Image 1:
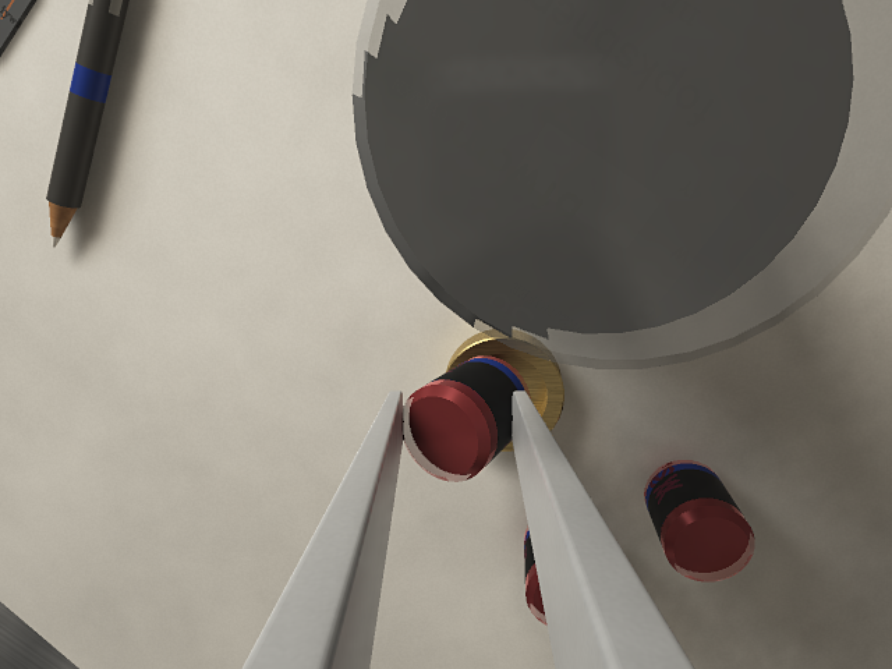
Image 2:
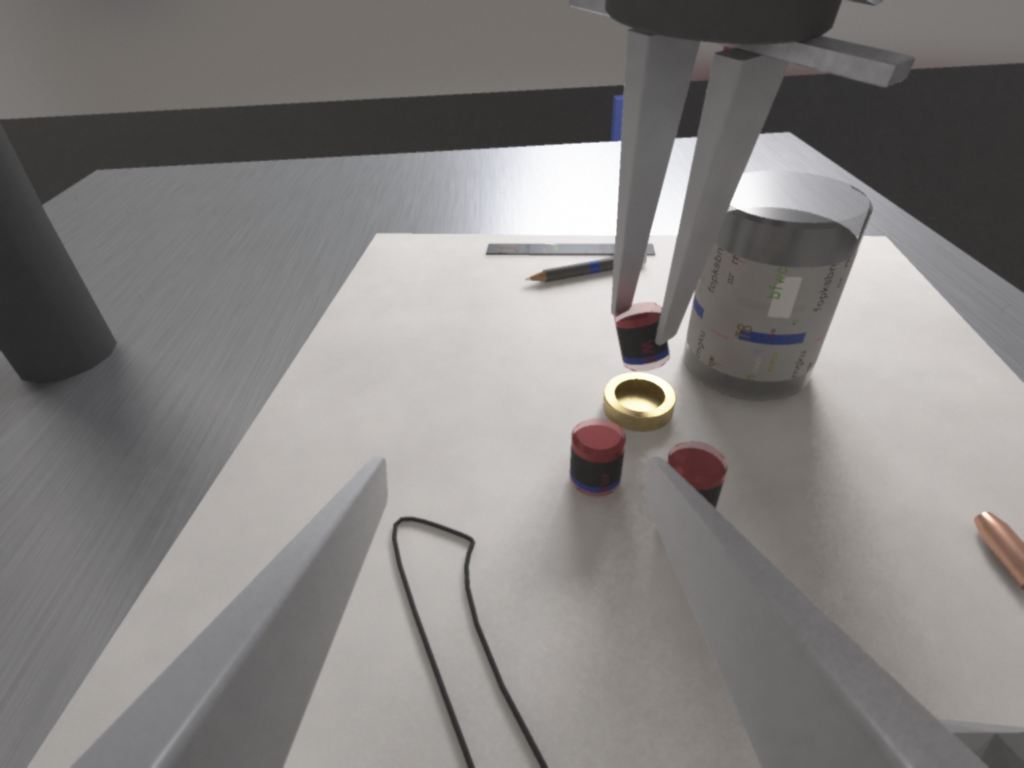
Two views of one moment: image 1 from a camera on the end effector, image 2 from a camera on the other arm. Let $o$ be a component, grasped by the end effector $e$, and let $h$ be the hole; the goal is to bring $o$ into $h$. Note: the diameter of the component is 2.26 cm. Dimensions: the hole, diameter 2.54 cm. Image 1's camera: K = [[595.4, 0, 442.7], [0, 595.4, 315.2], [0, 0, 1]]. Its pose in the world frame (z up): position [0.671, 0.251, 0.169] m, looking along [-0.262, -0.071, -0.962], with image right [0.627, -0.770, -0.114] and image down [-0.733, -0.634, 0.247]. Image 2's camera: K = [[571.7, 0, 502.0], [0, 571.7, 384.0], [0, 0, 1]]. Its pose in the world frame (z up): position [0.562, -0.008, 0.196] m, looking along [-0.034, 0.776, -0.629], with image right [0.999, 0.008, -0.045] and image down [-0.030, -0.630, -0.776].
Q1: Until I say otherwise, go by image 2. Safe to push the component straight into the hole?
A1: No. Swing the component's tail end 17° right and 14° closer to the camera, pivoting on its leading end. Move the component 2 mm left and 6 mm closer to the camera. Then slide it straight in.
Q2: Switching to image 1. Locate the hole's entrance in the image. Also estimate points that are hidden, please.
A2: [502, 396]
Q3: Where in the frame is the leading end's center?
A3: [492, 396]
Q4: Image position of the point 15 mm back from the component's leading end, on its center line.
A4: [467, 415]
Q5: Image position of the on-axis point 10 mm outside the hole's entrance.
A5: [501, 410]
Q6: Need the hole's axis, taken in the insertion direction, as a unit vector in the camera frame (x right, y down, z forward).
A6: [0.11, -0.25, 0.96]
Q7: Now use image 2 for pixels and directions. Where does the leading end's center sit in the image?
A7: [647, 363]
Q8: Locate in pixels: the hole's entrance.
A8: [639, 394]
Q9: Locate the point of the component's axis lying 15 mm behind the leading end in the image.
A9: [641, 335]
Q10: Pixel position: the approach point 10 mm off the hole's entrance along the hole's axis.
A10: [641, 378]
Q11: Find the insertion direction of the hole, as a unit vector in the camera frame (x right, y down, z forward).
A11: [0.04, 0.78, 0.63]
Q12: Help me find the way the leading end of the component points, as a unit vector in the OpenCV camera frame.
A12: [0.26, 0.90, 0.34]
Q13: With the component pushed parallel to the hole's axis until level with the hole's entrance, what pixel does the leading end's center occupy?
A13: [643, 386]
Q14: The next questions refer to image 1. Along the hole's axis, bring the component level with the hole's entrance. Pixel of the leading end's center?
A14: [494, 376]
